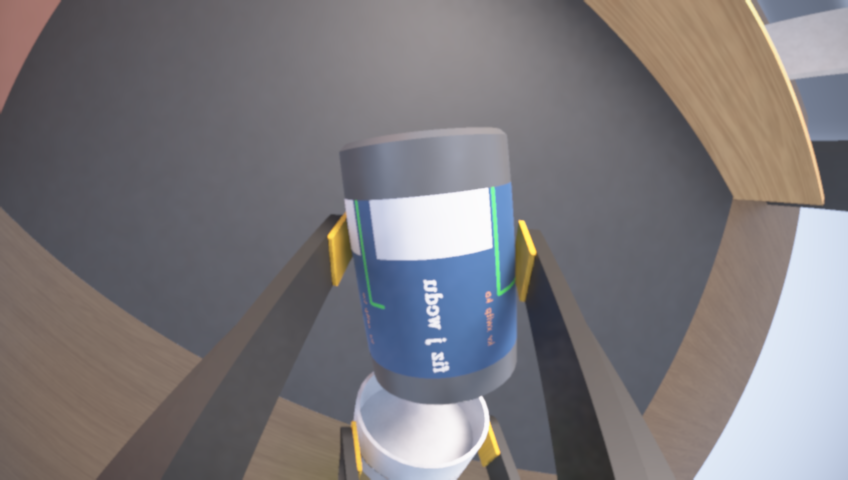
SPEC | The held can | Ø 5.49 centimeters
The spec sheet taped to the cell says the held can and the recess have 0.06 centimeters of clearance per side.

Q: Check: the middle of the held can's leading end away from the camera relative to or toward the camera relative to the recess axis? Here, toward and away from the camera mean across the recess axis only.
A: away

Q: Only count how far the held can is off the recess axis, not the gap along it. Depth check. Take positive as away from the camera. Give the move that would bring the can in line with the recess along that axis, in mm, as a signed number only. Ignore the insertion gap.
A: -2.3

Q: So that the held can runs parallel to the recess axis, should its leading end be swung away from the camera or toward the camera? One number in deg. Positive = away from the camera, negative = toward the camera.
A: 10

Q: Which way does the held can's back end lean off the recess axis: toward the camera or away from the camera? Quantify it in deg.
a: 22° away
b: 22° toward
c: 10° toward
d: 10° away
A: d

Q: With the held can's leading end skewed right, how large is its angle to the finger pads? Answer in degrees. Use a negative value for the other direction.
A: 10
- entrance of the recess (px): (424, 408)
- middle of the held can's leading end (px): (445, 364)
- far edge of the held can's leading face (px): (459, 333)
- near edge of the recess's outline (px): (403, 459)
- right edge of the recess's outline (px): (484, 428)
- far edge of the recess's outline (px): (440, 366)
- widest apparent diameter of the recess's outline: 128 px
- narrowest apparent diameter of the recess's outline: 100 px
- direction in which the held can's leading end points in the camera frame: [0.10, 0.97, 0.22]

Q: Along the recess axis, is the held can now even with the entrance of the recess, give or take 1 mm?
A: no
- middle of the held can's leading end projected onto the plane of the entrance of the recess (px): (428, 405)
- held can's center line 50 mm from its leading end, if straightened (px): (484, 255)
